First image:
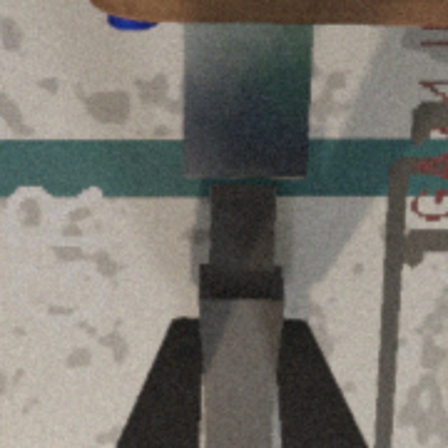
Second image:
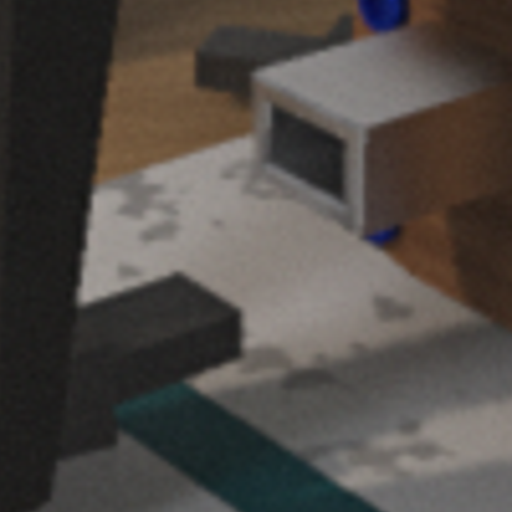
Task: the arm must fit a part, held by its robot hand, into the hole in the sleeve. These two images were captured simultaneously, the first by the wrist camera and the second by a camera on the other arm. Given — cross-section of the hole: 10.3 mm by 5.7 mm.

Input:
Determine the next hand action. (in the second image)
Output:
Shift the part 10.3 mm up in the image and 6.3 mm closer to the camera. Then push it straight in.
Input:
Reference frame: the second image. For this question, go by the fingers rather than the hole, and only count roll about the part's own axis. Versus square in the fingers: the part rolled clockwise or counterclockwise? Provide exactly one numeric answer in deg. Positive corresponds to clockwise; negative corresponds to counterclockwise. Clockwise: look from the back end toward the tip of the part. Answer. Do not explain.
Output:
0
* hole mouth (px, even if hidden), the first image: (244, 162)
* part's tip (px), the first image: (243, 191)
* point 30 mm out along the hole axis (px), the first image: (239, 369)
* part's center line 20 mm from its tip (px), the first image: (240, 316)
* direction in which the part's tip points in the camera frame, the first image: [0.01, -0.95, -0.32]
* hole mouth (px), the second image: (303, 154)
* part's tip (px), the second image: (212, 313)
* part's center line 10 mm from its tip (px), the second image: (115, 348)
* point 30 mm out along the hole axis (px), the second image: (5, 250)
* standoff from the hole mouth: 9.8 mm
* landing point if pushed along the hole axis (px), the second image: (302, 281)
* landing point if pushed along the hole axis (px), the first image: (244, 125)
